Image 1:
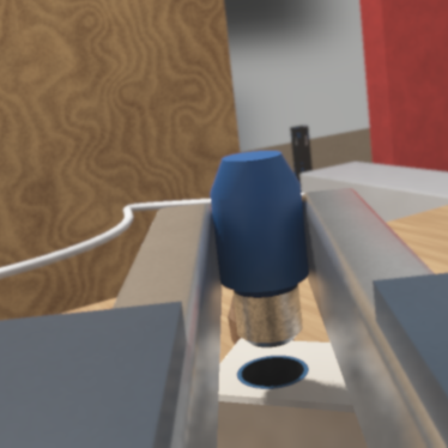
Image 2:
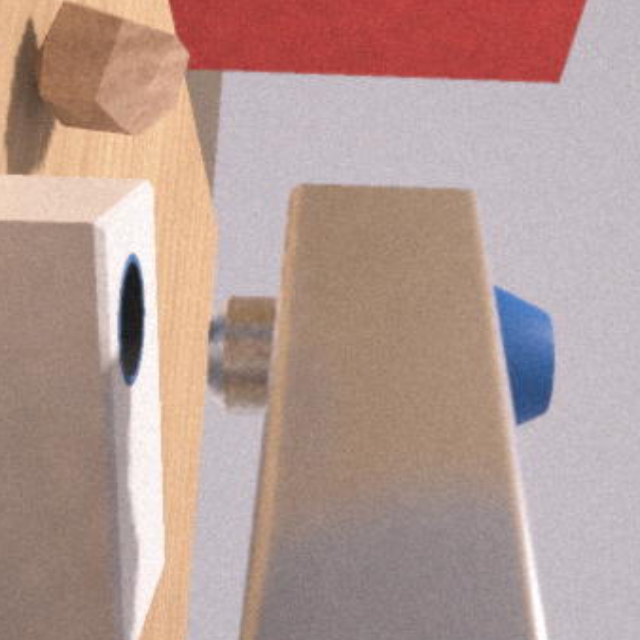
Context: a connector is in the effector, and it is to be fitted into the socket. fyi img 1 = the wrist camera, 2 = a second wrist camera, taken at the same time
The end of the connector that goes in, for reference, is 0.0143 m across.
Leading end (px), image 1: (271, 338)
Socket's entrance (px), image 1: (272, 371)
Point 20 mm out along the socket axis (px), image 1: (263, 287)
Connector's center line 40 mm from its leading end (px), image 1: (251, 157)
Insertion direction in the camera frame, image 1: [0.11, 0.98, 0.15]
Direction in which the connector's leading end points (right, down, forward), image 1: [0.11, 0.98, 0.15]
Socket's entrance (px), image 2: (132, 319)
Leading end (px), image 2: (212, 354)
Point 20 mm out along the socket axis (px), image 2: (293, 324)
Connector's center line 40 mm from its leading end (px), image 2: (542, 363)
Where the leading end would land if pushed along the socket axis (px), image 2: (123, 352)
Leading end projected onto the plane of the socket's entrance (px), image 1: (275, 383)

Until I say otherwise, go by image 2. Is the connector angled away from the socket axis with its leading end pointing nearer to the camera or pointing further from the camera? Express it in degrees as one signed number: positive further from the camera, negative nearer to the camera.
0

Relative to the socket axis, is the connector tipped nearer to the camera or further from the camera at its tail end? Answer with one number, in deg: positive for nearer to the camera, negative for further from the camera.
0

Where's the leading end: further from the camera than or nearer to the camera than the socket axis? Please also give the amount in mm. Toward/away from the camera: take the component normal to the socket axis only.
Nearer, 4.4 mm

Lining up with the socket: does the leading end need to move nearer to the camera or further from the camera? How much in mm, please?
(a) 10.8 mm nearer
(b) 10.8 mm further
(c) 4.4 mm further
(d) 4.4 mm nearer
c
